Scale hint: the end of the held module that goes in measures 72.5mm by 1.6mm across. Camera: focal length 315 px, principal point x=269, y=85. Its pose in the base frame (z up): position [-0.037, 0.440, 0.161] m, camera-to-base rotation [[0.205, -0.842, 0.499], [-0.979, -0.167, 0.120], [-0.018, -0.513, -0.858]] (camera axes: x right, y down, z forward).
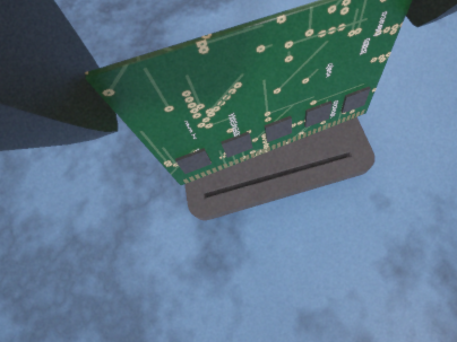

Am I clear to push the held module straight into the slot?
No. Swing the held module's tail end 4° down in the image, pivoting on its bottom. Roll it 6° clockwise, as seen from its tail end. Shift the held module 1 mm right and 1 mm up in the image. Then push it straight in.

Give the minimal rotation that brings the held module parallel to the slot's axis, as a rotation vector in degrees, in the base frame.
[3, -4, 0]

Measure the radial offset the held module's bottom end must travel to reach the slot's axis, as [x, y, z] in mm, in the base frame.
[1.4, -0.8, 0.0]
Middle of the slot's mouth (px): x=279, y=174
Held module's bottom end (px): x=277, y=145
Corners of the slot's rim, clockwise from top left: x=206, y=192, x=347, y=152, x=349, y=156, x=206, y=197
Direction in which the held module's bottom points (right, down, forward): [0.05, 0.57, 0.82]
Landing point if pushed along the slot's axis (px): x=277, y=176
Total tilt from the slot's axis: 4°
